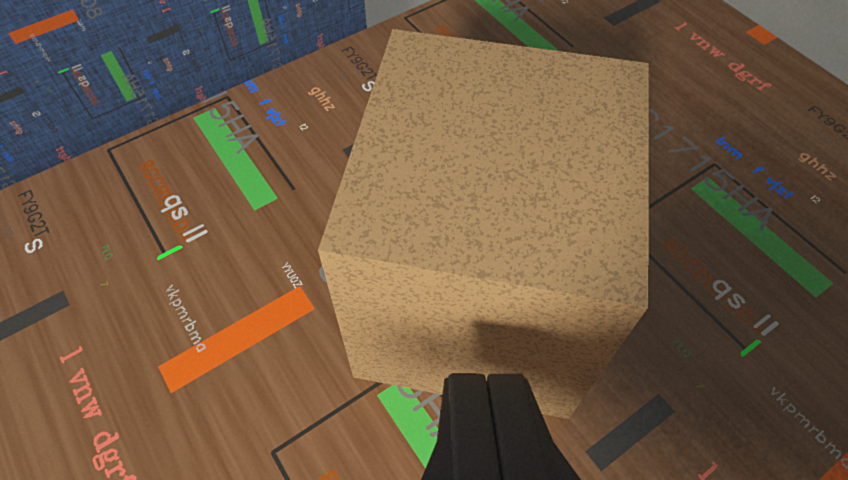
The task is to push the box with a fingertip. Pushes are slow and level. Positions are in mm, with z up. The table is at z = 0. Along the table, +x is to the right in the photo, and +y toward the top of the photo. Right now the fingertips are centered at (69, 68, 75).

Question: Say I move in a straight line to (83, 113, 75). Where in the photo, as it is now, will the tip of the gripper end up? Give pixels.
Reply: (527, 251)

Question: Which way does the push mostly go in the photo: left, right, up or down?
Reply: up

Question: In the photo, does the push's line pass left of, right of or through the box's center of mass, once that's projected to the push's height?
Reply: Right of it

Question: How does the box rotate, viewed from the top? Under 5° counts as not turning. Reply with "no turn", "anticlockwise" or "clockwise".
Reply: anticlockwise
